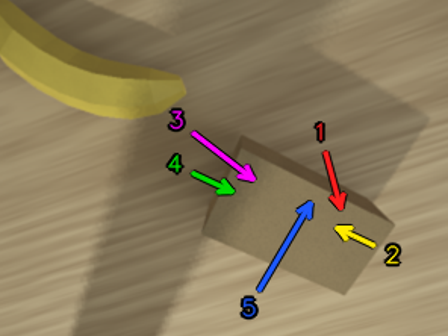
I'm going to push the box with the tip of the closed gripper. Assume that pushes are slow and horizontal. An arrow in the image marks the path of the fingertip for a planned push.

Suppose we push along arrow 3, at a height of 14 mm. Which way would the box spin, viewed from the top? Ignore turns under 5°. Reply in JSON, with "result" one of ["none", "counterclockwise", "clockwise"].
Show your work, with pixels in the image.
The push goes from (193, 133) to (252, 178).
In the image, it goes mostly right.
The center of mass is at (292, 214). Projected to the push's height, it's at (290, 207).
The push's line passes through the center of mass.
Pushing right, through the center of mass, slides it with almost no turn.
Answer: {"result": "none"}
